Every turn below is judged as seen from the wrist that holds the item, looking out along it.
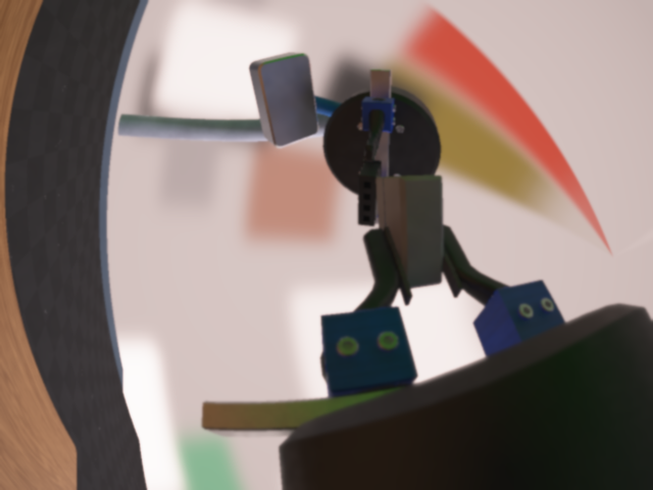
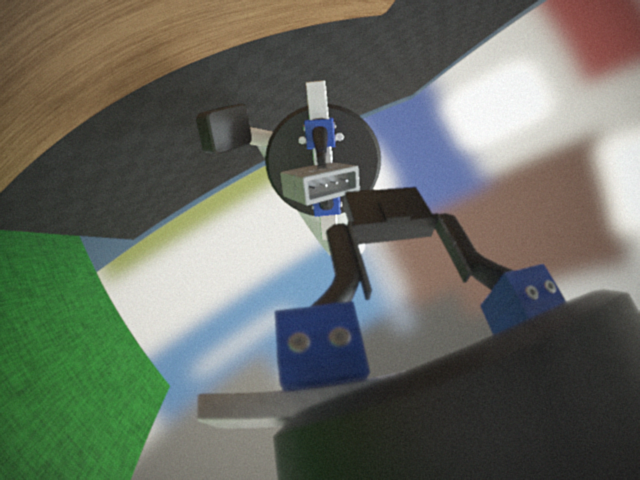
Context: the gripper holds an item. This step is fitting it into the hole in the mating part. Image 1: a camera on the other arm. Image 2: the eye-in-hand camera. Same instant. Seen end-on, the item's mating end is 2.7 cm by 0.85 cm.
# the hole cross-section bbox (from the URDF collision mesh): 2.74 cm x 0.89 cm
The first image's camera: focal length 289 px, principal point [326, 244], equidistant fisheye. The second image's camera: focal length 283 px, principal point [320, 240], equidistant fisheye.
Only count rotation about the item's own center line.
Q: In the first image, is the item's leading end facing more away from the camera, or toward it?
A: toward
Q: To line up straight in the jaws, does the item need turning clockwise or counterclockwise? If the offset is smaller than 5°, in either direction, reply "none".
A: none
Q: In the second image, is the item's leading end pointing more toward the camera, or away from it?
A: away
